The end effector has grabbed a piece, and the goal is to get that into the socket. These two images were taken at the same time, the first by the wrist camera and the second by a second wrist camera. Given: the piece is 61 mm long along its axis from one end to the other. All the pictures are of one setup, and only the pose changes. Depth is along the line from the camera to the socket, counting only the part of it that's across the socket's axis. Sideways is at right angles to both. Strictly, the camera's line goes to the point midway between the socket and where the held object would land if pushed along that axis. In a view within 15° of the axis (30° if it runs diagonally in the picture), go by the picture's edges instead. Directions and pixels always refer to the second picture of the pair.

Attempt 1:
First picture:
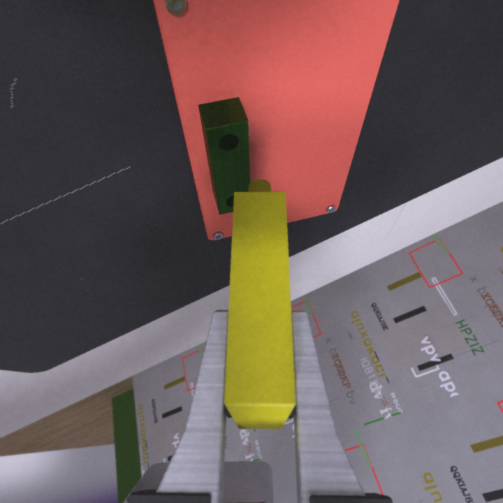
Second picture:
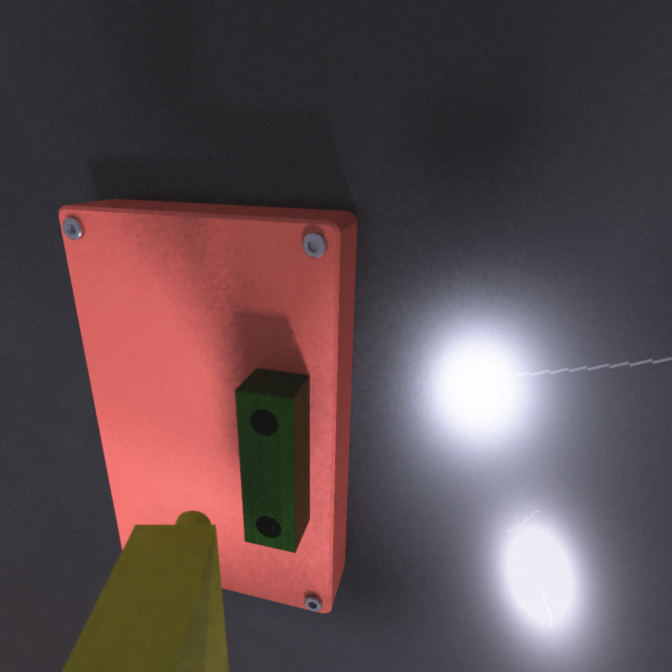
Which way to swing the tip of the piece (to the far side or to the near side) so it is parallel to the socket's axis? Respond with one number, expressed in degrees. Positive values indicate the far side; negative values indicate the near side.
-8
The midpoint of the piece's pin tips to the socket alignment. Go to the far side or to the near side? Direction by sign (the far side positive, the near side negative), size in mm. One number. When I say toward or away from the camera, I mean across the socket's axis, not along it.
-7.3
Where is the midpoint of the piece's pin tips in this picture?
(201, 583)
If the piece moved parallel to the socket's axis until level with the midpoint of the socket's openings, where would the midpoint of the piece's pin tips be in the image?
(255, 495)

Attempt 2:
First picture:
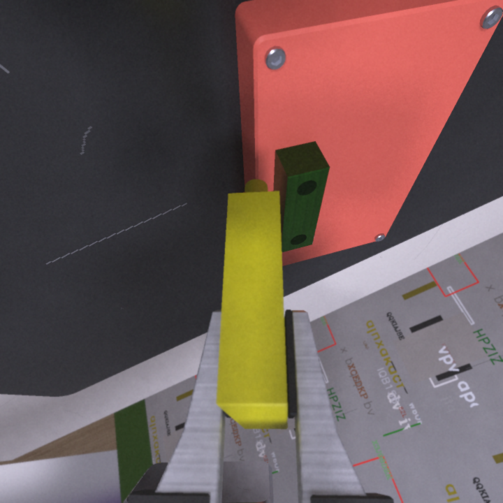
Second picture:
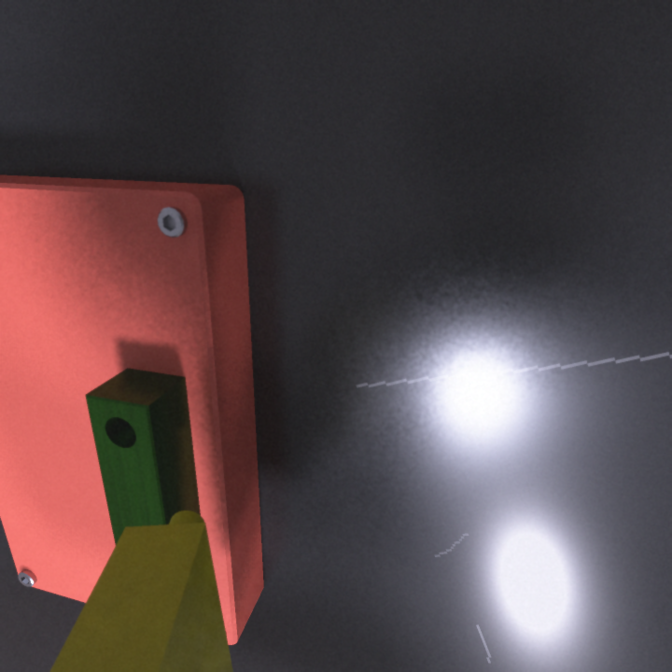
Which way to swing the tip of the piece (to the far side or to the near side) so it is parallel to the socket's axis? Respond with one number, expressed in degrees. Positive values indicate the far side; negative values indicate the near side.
-10
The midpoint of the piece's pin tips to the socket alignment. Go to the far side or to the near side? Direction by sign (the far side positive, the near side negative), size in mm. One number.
-0.5
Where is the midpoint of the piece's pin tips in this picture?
(201, 583)
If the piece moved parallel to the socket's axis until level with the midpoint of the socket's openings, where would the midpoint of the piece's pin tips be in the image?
(214, 562)
